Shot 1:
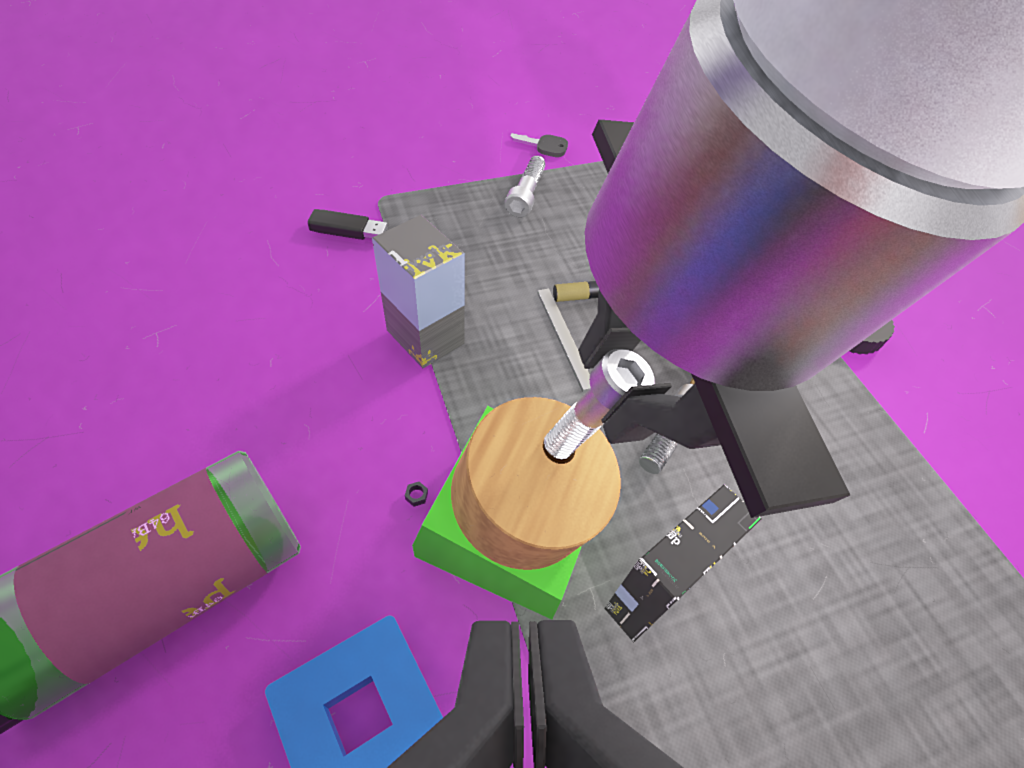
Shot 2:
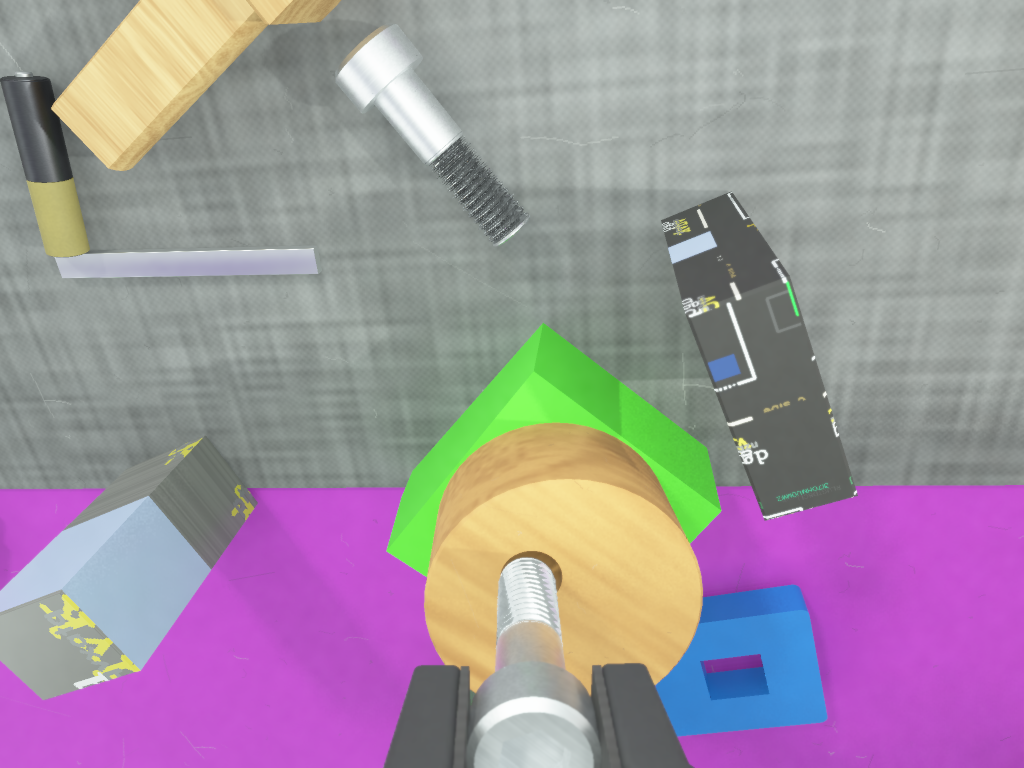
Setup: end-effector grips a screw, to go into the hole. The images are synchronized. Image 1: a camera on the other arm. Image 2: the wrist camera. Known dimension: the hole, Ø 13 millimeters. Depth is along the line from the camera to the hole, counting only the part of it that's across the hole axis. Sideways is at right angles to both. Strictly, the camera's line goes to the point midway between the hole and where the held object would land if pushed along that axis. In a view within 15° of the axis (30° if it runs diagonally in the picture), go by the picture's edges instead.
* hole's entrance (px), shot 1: [559, 448]
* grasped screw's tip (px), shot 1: [558, 444]
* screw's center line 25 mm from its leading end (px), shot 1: [589, 413]
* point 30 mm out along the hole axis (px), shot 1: [588, 412]
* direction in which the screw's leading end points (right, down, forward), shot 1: [-0.36, 0.51, 0.78]
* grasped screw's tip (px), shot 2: [526, 582]
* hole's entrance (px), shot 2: [531, 578]
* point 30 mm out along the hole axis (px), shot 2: [539, 680]
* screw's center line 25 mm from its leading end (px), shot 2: [529, 650]
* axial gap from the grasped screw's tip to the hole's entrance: 0.8 mm
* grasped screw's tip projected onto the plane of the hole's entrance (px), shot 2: [526, 580]
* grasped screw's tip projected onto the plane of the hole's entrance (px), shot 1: [557, 445]
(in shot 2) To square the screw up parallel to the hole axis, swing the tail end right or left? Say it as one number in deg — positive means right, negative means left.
1
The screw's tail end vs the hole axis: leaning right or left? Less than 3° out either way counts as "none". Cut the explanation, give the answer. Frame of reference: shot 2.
none
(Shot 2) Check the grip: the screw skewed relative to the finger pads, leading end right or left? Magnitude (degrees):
1° right
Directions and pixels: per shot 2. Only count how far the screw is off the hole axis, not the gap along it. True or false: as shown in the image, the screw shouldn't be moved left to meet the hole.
True
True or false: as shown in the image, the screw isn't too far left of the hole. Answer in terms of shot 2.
False
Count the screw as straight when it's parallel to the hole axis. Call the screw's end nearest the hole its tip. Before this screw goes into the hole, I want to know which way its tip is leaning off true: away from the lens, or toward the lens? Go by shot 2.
Away from the lens
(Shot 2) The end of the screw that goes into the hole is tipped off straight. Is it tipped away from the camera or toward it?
away
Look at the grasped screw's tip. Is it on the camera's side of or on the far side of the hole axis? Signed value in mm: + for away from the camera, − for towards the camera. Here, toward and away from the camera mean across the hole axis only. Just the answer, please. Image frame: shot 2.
0.4
